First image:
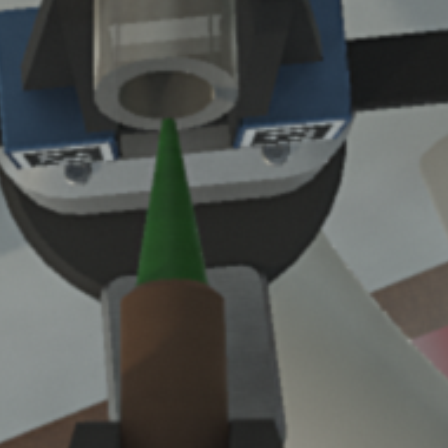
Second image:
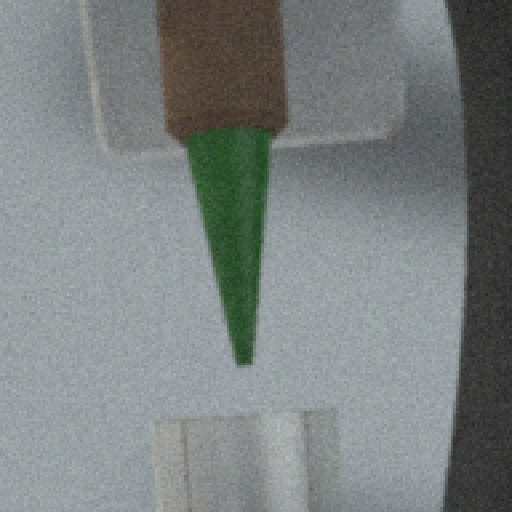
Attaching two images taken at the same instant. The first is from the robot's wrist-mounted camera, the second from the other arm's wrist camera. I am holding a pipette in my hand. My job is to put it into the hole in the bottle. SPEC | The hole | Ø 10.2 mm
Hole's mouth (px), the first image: [165, 95]
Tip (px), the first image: [168, 121]
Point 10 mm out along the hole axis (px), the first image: [167, 183]
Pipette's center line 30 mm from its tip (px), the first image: [174, 408]
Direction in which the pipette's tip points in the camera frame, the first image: [-0.01, -0.96, 0.28]
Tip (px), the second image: [244, 365]
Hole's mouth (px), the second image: [244, 416]
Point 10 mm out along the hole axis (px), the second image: [235, 292]
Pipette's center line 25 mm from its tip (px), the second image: [222, 57]
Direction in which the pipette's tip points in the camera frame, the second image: [0.07, 1.00, 0.06]
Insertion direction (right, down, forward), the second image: [0.07, 1.00, 0.06]
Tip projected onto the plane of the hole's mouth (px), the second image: [248, 416]
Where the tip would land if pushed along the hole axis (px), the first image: [168, 85]
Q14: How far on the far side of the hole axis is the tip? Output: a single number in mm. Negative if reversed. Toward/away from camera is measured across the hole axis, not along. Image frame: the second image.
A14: 2
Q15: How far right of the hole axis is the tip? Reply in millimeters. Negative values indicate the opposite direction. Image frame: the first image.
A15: 0
